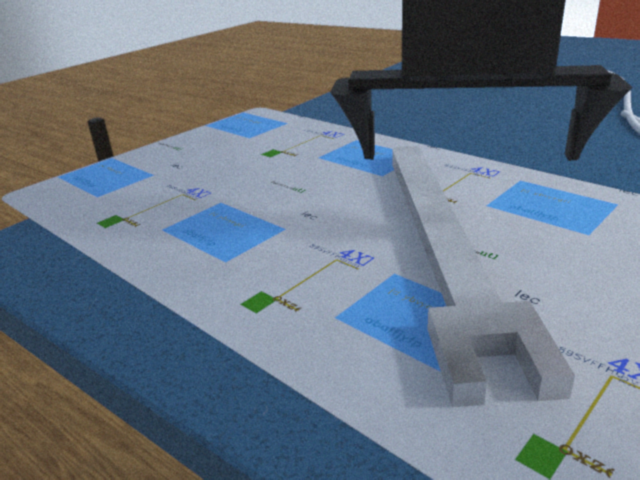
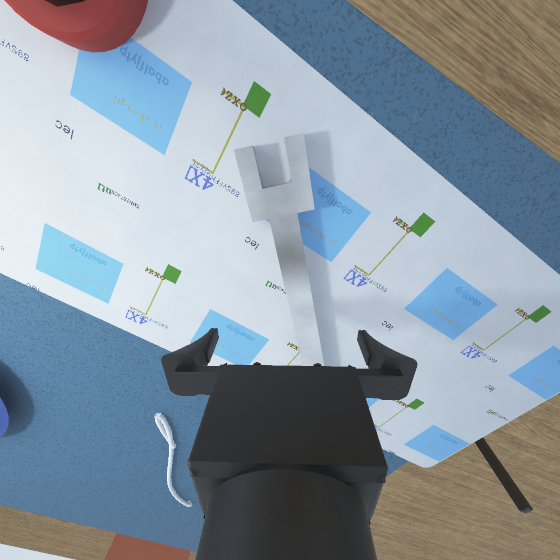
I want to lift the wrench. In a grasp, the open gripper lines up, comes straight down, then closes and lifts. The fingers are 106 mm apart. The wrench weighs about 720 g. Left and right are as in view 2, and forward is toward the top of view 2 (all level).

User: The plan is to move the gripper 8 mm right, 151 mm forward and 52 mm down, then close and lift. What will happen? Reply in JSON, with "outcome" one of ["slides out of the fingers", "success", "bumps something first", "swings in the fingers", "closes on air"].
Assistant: {"outcome": "closes on air"}
